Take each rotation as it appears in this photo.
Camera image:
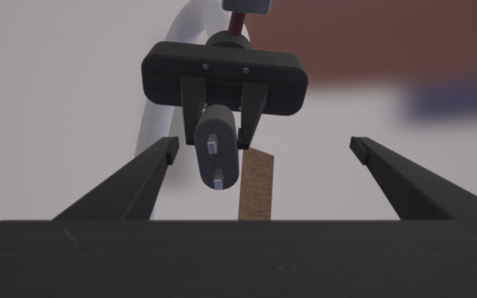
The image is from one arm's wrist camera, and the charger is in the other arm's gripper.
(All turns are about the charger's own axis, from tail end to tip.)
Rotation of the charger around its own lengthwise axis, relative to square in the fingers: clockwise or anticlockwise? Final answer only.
anticlockwise
